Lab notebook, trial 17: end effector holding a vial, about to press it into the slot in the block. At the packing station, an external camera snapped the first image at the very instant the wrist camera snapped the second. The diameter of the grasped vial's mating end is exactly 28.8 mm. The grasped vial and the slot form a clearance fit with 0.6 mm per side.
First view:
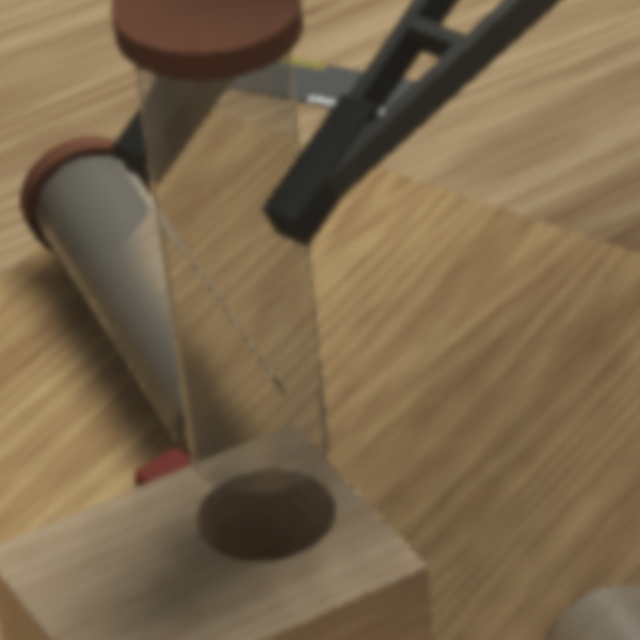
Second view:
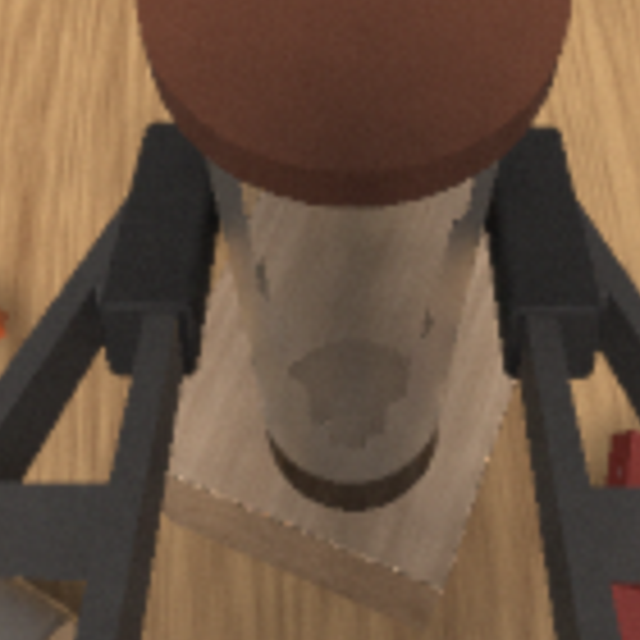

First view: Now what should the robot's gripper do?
It's lined up and straight, so slide it straight in.
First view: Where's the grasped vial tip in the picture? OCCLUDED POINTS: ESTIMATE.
(260, 452)
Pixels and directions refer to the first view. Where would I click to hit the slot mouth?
(266, 514)
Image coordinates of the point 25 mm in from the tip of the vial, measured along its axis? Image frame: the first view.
(249, 359)
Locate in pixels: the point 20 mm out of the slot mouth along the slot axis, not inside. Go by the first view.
(257, 443)
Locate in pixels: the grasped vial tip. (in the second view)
(351, 392)
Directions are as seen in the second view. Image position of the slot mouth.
(353, 422)
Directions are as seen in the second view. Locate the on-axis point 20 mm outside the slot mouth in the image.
(353, 387)
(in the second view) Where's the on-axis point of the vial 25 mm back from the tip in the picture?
(351, 339)
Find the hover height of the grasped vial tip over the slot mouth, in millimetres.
17.5
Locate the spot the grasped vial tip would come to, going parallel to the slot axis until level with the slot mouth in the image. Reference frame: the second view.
(351, 423)
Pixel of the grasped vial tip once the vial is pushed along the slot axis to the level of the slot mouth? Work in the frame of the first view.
(268, 515)
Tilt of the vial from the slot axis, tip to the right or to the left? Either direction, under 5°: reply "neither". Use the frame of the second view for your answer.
neither
